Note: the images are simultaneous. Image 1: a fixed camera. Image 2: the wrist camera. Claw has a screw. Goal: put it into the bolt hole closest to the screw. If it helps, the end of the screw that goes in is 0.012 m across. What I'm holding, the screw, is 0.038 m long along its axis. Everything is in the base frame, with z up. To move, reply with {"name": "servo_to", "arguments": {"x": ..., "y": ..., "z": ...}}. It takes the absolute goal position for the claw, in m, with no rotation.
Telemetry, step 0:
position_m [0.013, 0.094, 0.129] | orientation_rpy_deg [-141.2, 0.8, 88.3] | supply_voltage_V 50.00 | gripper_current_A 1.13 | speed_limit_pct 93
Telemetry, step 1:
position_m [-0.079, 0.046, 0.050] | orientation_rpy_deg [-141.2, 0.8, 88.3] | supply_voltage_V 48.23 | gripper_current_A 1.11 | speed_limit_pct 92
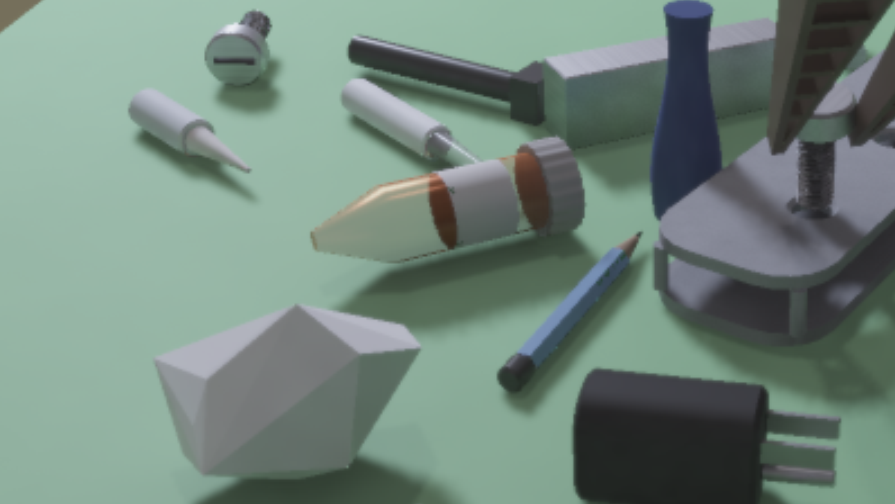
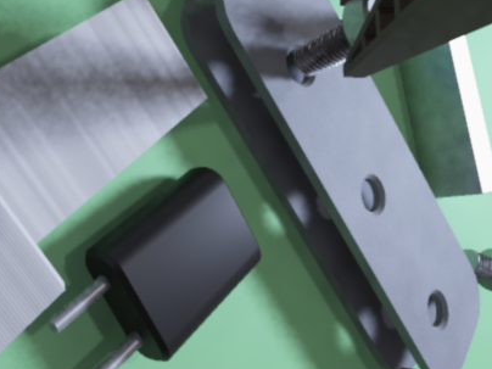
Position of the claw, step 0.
[0.013, 0.094, 0.129]
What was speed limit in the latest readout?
92%
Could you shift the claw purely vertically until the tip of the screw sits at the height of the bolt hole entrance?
{"name": "servo_to", "arguments": {"x": -0.079, "y": 0.046, "z": 0.047}}
